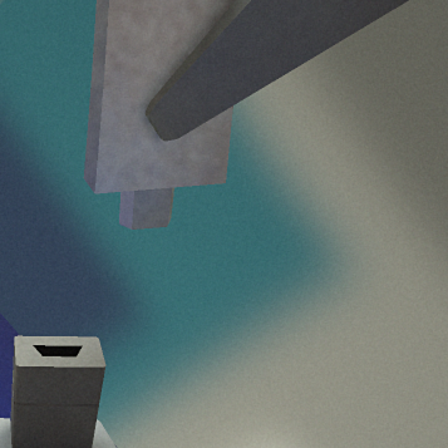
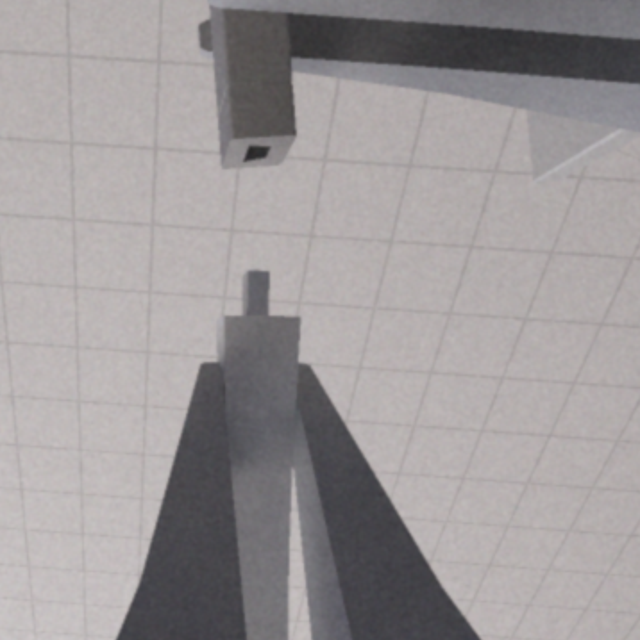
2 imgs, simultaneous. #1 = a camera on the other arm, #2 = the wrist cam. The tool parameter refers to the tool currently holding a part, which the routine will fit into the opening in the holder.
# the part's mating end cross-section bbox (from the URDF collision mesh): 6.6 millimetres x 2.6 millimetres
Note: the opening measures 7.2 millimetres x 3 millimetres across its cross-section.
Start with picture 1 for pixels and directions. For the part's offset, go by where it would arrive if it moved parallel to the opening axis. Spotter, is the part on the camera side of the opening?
No
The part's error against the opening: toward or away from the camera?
Away
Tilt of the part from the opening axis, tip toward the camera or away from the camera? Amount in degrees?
toward, 4°
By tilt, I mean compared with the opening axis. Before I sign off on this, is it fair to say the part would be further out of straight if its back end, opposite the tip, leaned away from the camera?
Yes
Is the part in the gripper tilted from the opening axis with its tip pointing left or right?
right
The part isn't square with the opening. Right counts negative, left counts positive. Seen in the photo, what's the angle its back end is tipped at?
5°
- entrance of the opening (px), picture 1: (58, 351)
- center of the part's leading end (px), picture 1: (147, 225)
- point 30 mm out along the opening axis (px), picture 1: (83, 111)
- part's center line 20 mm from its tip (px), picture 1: (164, 31)
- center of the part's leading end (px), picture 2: (256, 272)
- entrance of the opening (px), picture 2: (257, 153)
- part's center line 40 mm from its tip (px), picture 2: (250, 609)
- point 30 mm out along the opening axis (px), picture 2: (274, 386)
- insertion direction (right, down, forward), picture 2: [-0.07, -1.00, 0.00]
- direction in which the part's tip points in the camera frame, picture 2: [0.01, -1.00, -0.08]
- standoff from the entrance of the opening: 16.8 mm
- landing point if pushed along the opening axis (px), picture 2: (245, 128)
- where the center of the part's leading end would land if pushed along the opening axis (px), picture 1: (125, 341)
